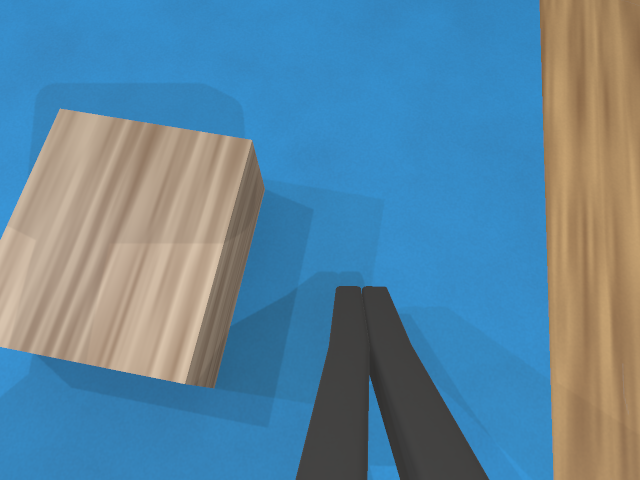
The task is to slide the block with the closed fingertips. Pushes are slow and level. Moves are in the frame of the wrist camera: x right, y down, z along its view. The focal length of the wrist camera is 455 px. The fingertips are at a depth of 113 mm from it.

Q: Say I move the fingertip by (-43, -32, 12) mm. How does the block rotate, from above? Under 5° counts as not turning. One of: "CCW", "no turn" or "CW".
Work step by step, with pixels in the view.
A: The push goes from (361, 302) to (199, 179).
In the view, it goes mostly left.
The center of mass is at (138, 250). Projected to the push's height, it's at (142, 253).
The push's line passes above the center of mass.
Pushing left, above the center of mass, turns it counterclockwise.
Answer: CCW
